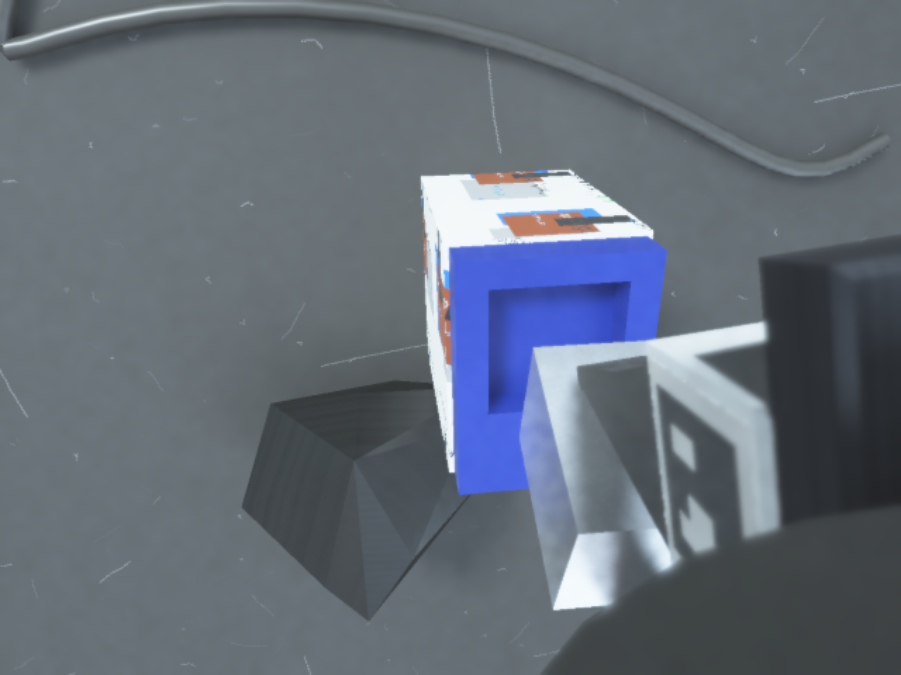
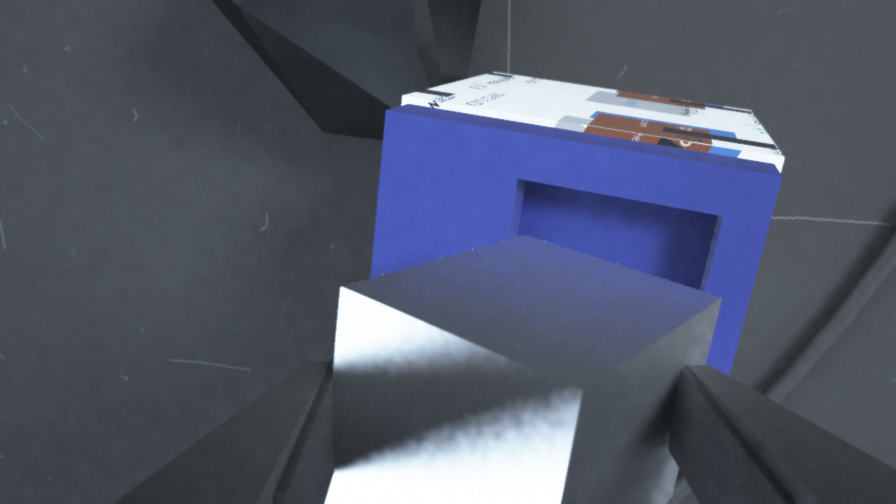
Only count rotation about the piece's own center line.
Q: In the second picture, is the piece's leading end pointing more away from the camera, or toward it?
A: Away
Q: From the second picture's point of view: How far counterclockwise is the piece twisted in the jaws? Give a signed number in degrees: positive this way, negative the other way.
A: -8.6
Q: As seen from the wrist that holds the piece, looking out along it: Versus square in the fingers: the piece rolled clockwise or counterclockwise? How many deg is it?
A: 8.6° clockwise
